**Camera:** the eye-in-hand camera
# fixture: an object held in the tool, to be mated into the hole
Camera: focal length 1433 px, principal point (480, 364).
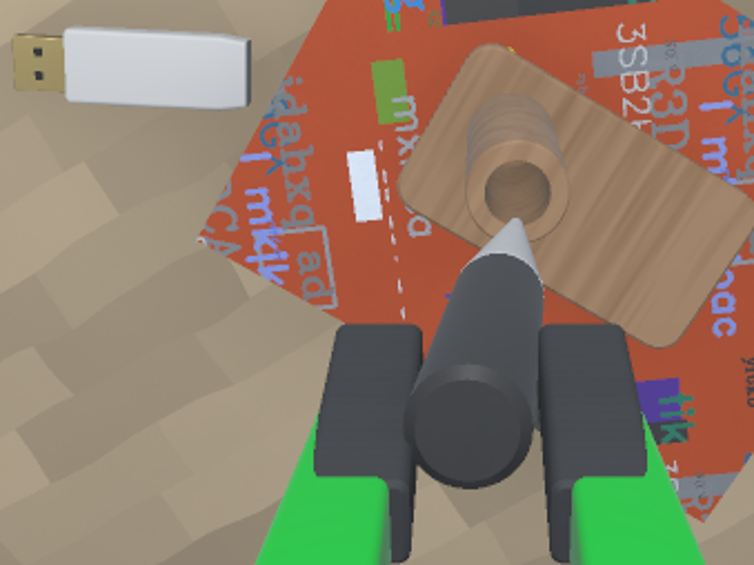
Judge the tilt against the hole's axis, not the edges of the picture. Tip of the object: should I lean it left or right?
Left.
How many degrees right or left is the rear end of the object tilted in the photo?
3° left.
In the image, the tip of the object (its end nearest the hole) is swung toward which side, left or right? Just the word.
right
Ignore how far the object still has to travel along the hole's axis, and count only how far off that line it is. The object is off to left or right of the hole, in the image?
Left
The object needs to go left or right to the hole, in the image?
Right
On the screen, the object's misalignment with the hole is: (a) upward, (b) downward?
(a) upward
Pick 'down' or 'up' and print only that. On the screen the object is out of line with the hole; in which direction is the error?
up
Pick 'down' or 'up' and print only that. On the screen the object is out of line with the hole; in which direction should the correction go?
down
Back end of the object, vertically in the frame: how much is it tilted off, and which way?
5°, up
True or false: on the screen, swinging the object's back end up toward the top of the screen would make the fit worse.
True
